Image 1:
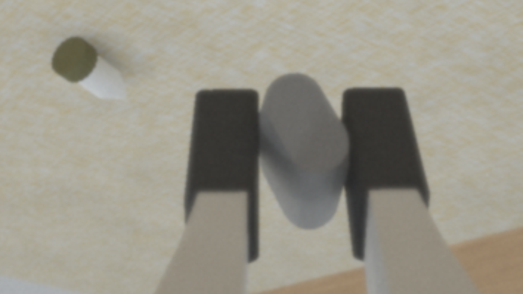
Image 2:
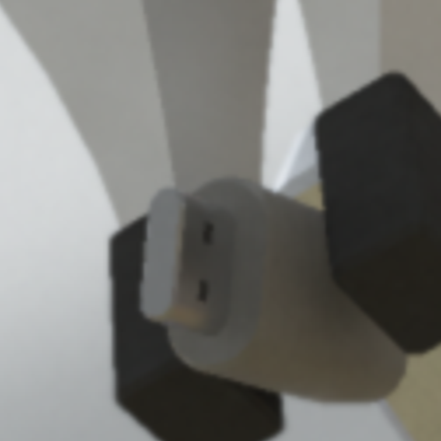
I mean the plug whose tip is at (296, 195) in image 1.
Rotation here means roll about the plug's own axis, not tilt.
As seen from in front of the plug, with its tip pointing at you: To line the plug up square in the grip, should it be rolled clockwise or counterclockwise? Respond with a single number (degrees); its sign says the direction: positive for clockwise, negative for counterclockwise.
-28

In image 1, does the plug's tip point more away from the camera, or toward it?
away
